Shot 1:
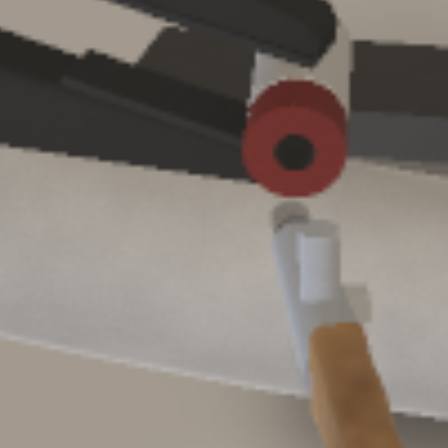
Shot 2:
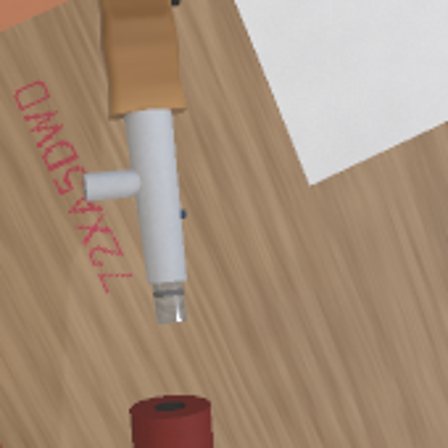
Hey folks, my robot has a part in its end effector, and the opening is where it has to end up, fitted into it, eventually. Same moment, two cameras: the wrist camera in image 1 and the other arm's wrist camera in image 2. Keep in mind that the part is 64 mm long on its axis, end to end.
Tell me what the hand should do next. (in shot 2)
Swing the part's back end 11° nearer to the camera, pivoting on its tip. Move the part 1 mm to the left. Then slide it straight in.
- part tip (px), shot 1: [289, 217]
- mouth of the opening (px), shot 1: [294, 152]
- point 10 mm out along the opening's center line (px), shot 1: [289, 204]
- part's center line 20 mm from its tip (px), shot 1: [327, 336]
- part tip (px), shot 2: [172, 322]
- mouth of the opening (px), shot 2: [170, 406]
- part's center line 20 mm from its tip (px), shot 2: [152, 157]
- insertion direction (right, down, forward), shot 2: [0.08, 0.98, 0.17]
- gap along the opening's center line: 10 mm
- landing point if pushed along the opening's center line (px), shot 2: [178, 405]
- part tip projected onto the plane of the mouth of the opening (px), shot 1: [294, 162]

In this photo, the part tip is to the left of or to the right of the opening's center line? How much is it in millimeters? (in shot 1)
0 mm

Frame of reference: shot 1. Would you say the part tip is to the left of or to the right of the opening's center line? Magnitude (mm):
0 mm
